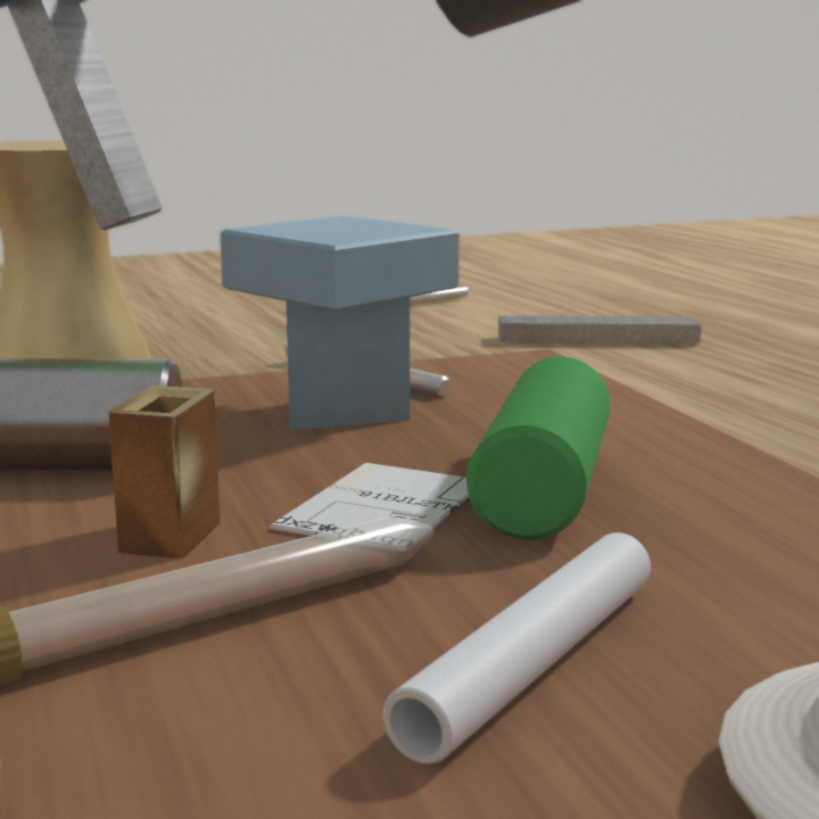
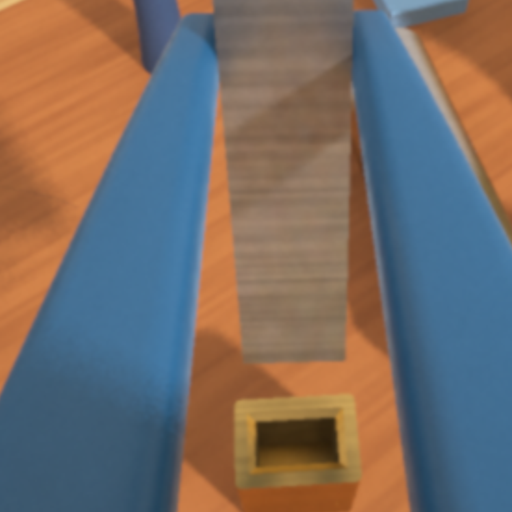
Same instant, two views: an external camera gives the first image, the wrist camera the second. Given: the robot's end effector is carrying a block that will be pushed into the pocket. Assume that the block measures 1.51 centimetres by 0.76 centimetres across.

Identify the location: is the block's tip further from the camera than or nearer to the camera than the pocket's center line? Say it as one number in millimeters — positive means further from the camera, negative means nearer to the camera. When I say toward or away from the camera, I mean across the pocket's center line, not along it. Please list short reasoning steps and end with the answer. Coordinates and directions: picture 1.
Picture 1: lower end at (133,221), pocket at (162,400)
Picture 2: lower end at (294,345), pocket at (296,439)
Let g be the gap along the axis, d the offset away from picture 1's camera, and s the offset to the right in picture 1
s ≈ -4.0 mm
In picture 1 it looks 38.5 mm out along the axis: 0.97 g + 0.26 d = 38.5
In picture 2 it looks -0.4 mm across the axis (right is positive): 0.88 d + 0.47 s = -0.4
Solving: g = 39.2 mm, d = 1.7 mm
Answer: 1.7

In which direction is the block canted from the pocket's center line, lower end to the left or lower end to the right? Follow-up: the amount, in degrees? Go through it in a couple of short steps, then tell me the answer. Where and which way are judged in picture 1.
Lower end at (133,221)
30 mm back along its center line: (77,84)
If it were straight, that would be at (124,74)
The difference has a component of 48.2 px to the left
At about 4.97 px/mm, that's 48.2 / 4.97 = 9.7 mm
Its back end leans asin(9.7 / 30) = 19° that way, so its lower end points to the right
Answer: right, 19°

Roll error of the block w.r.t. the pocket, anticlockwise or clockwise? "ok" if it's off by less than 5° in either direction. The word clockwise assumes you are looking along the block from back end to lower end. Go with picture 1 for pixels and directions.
ok

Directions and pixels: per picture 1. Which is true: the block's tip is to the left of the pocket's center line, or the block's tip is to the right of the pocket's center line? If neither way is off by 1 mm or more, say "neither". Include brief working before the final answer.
Lower end at (133,221), pocket at (162,400)
Gap along the axis ≈ 39.4 mm
Pushed straight in, it lands at (144,399)
Its miss has a component of 18.6 px to the left
Scale that way ≈ 4.6 px/mm
Offset = 18.6 / 4.6 = 4.0 mm
Answer: left

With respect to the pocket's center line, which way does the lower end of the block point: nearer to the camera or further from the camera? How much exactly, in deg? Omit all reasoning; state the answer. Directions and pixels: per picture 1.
nearer, 9°

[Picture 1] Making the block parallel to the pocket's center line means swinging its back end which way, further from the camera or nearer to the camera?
nearer
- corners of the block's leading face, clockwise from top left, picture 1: (105,230), (130,220), (159,212), (135,221)
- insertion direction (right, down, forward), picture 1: [0.00, 0.96, 0.28]
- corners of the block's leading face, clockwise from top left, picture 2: (249,330), (338,327), (340,360), (248,363)
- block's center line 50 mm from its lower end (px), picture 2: (285,59)
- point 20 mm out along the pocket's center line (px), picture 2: (296,410)
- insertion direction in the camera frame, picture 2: [0.00, 0.59, 0.81]
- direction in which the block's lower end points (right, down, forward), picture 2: [0.02, 0.84, 0.55]
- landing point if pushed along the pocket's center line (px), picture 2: (294,415)

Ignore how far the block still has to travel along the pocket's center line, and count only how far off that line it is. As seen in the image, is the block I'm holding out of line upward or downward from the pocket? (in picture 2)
upward

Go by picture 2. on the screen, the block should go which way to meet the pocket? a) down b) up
a
